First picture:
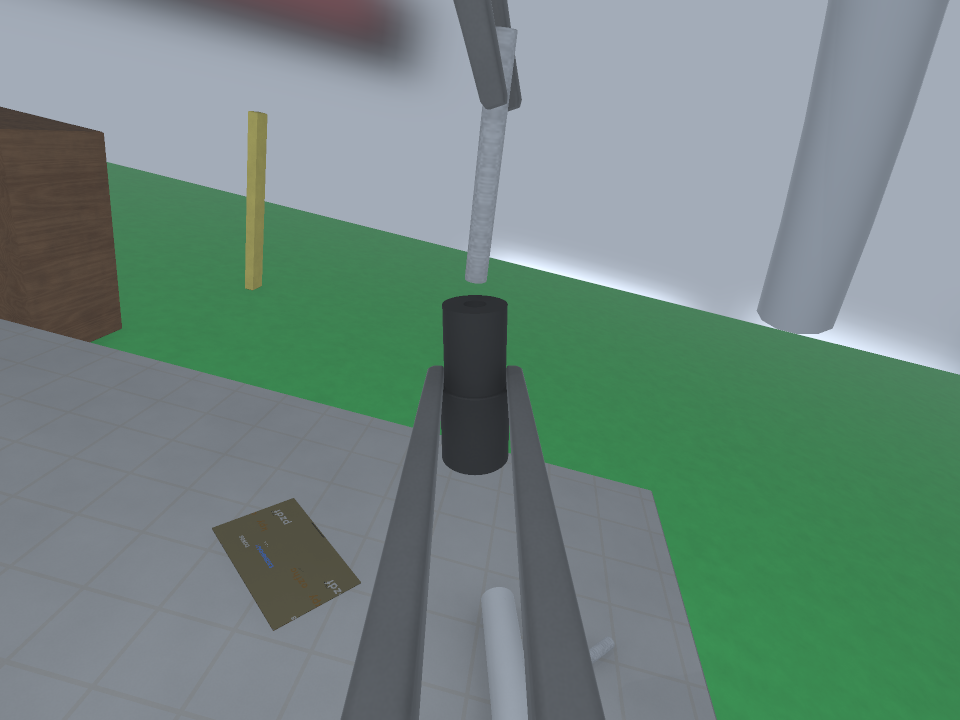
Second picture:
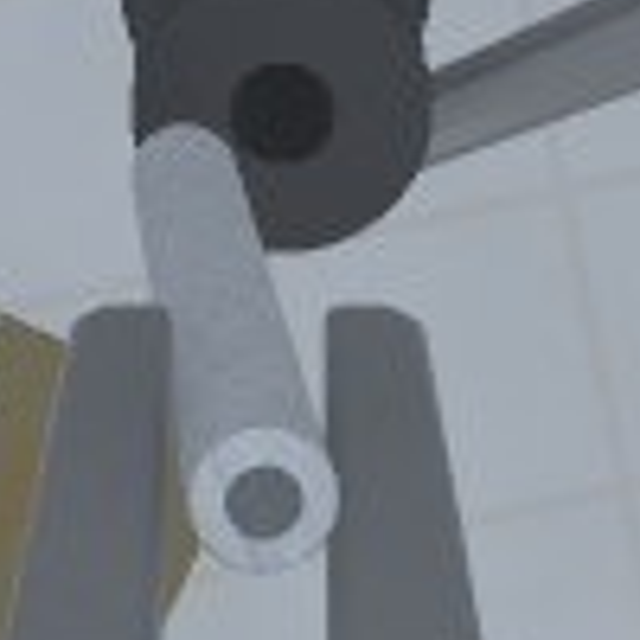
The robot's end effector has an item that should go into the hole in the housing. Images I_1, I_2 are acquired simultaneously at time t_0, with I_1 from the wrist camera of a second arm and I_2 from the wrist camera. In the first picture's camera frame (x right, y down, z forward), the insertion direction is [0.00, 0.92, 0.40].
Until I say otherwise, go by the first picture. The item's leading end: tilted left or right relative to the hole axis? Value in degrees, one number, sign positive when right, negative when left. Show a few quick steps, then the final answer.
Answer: Leading end at [475, 279]
50 mm back along its center line: [496, 98]
If it were straight, that would be at [475, 97]
The difference has a component of 20.2 px right
At about 3.75 px/mm, that's 20.2 / 3.75 = 5.4 mm
Its back end leans asin(5.4 / 50) = 6° that way, so its leading end points left
Answer: -6
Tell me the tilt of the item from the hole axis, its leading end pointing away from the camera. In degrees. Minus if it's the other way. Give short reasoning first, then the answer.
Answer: If it were straight, the item would be seen about 76° from end-on
It's seen about 70° from end-on
Its back end leans 76 - 70 = 6° towards the camera, so its leading end points away from the camera
Answer: 6
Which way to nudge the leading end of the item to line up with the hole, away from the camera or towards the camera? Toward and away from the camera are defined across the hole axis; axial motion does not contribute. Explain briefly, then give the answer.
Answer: The first picture: leading end at [475, 279], hole at [474, 303]
The second picture: leading end at [183, 176], hole at [282, 113]
Let g be the gap along the axis, d the offset away from the first picture's camera, and s the offset to the right in the first picture
s ≈ 0.3 mm
In the first picture it looks 7.5 mm out along the axis: 0.96 g + 0.28 d = 7.5
In the second picture it looks -6.5 mm across the axis (right is positive): -0.95 d - 0.31 s = -6.5
Solving: g = 5.8 mm, d = 6.7 mm
Answer: towards
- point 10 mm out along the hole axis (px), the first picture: [474, 271]
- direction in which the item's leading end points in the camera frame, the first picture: [-0.11, 0.86, 0.50]
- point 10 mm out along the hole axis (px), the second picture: [285, 168]
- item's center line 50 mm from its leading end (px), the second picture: [239, 402]
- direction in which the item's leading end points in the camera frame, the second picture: [-0.11, -0.28, 0.95]
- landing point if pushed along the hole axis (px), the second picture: [184, 144]
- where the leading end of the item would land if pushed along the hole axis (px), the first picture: [475, 297]
